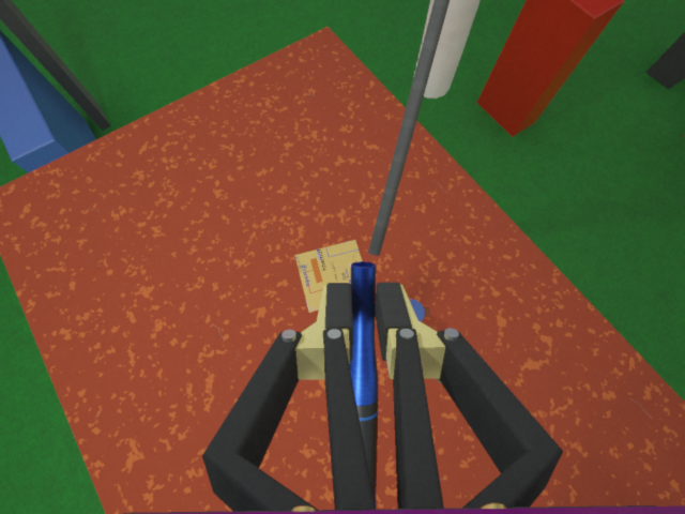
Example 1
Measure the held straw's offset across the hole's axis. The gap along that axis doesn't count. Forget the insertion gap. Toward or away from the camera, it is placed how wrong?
Too far away from the camera

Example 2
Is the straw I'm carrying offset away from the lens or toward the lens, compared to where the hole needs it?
It's offset away from the lens.

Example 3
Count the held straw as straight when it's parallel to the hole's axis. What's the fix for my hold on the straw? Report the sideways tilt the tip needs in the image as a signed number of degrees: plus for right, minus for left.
13.2°

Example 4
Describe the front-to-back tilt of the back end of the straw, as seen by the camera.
Leaning toward the camera

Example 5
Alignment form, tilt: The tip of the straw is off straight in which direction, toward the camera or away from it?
The tip is off straight by 6.0° away from the camera.

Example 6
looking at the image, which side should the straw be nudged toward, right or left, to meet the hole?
left

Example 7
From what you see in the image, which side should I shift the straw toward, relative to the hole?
The left

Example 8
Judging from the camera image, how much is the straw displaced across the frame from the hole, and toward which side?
4.6 mm toward the right
